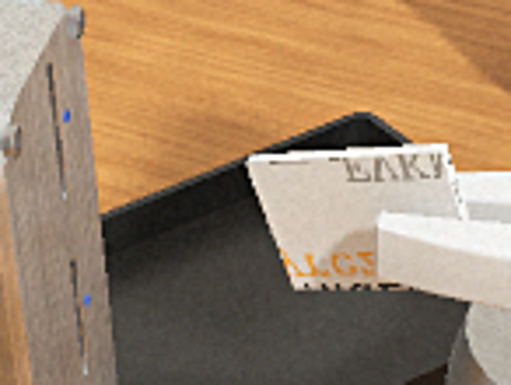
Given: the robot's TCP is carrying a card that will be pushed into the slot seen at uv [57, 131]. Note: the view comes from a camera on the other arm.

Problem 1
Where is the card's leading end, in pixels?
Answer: (272, 223)
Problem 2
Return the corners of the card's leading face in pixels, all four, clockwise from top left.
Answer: (249, 155), (298, 281), (293, 289), (244, 163)
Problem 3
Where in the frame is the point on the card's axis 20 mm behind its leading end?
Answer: (390, 219)
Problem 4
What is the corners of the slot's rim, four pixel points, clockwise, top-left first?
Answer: (52, 59), (67, 190), (63, 199), (47, 67)
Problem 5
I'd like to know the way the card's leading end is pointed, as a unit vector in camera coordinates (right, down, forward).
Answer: [-0.84, 0.04, 0.55]
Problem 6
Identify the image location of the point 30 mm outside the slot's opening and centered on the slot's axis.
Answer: (249, 146)
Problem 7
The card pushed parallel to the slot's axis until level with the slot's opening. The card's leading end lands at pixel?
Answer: (64, 204)
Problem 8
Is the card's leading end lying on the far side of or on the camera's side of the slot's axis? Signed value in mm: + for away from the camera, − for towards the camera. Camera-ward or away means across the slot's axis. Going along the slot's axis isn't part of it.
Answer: 7.2
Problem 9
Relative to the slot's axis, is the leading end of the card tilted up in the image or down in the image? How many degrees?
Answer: 7° down
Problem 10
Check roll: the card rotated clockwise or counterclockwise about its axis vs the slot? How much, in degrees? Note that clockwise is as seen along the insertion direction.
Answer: 0°
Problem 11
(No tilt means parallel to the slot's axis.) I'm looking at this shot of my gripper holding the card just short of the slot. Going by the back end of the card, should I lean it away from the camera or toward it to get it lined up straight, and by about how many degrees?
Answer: Away from the camera, 21°
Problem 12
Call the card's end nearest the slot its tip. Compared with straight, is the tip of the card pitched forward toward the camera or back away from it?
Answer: The tip is pitched back away from the camera.
